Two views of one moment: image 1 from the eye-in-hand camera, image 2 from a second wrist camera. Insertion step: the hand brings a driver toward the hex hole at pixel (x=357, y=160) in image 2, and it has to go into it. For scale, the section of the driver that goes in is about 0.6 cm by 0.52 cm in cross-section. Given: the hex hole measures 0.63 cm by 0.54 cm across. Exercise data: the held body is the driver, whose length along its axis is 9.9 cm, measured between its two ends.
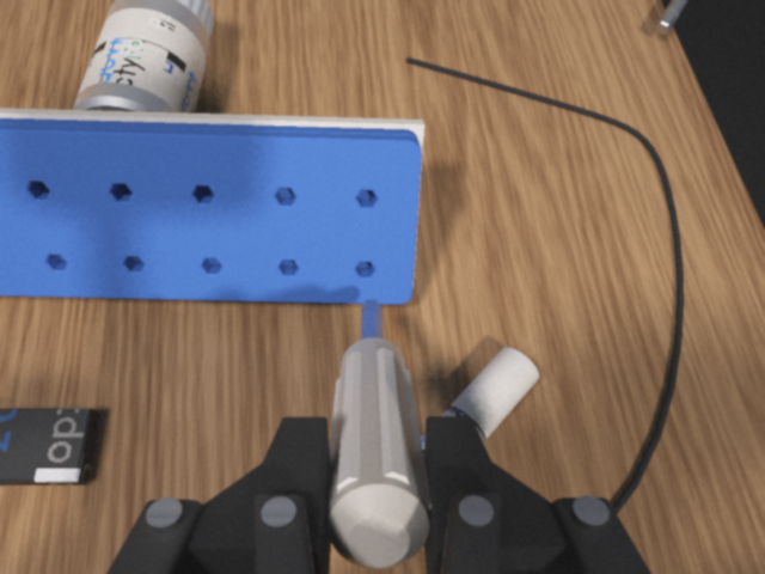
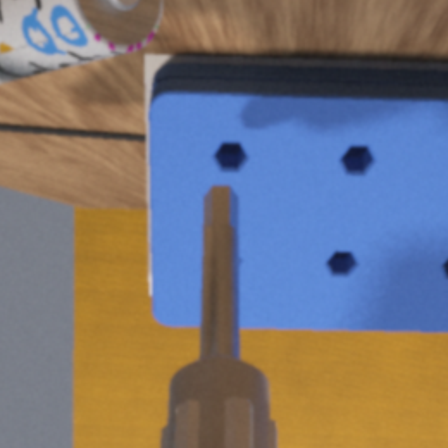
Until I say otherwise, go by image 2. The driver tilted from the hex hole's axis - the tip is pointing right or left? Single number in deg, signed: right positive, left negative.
3
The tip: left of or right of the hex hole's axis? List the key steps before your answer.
Tip at (221, 195), hex hole at (357, 160)
Gap along the axis ≈ 18.8 mm
Pushed straight in, it lands at (220, 144)
Its miss has a component of 133.8 px left
Scale that way ≈ 5.33 px/mm
Offset = 133.8 / 5.33 = 25.1 mm
So: Left
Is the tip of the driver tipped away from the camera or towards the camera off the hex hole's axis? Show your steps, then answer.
If it were straight, the driver would be seen about 30° from end-on
It's seen about 41° from end-on
Its tail end leans 41 - 30 = 11° away from the camera, so its tip points towards the camera
So: Towards
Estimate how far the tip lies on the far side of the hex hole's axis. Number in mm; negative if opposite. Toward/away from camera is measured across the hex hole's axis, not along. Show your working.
Image 2: tip at (221, 195), hex hole at (357, 160)
Image 1: tip at (371, 307), hex hole at (288, 268)
Let g be the gap along the axis, d the offset away from image 2's camera, and s the offset to the right in image 2
s ≈ -25.1 mm
In image 2 it looks -0.7 mm out along the axis: 0.49 g + 0.86 d + 0.13 s = -0.7
In image 1 it looks 5.0 mm out along the axis: 0.47 g - 0.79 d + 0.4 s = 5.0
Solving: g = 18.9 mm, d = -7.8 mm
So: -7.8
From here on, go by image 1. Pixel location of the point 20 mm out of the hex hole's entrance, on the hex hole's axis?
(280, 300)
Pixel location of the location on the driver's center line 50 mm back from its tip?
(373, 384)
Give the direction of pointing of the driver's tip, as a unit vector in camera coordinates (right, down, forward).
[-0.01, -0.30, 0.95]
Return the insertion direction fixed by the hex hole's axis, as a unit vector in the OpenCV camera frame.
[0.00, -0.48, 0.88]
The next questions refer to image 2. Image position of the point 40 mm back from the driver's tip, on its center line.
(219, 381)
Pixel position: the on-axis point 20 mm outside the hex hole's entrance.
(371, 215)
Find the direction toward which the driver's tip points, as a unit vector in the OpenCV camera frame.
[0.01, -0.80, 0.60]
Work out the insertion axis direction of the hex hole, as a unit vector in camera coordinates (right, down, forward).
[0.00, -0.67, 0.74]
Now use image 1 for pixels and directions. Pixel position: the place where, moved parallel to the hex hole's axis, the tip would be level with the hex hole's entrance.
(371, 277)
